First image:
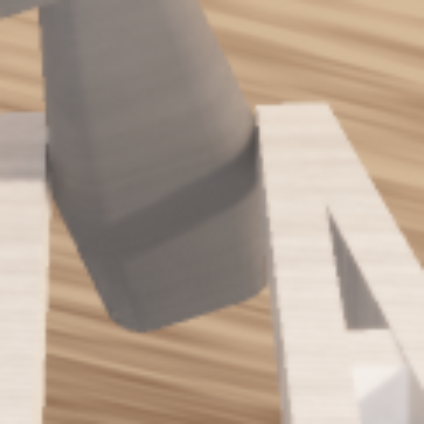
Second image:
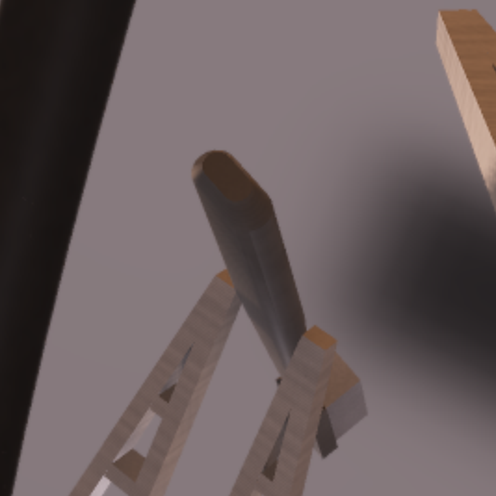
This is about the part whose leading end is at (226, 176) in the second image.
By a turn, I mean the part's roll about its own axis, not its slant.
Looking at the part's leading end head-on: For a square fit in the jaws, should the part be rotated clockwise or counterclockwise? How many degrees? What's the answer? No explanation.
counterclockwise, 16°
